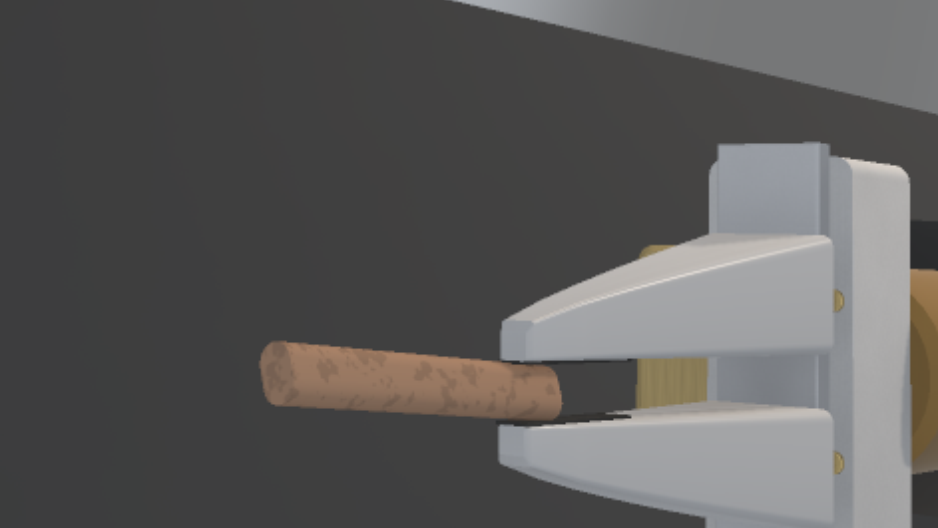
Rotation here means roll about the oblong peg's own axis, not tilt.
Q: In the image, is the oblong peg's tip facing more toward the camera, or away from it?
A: Toward
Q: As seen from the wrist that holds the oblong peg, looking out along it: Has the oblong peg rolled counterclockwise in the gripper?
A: No
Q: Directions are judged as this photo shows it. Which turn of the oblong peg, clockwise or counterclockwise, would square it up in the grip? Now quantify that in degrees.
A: Clockwise, 19.6°
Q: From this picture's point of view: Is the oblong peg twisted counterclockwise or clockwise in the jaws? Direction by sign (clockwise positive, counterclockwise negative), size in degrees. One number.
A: -19.6
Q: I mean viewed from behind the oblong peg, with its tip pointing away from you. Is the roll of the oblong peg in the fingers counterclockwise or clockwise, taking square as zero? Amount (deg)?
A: Clockwise, 19.6°
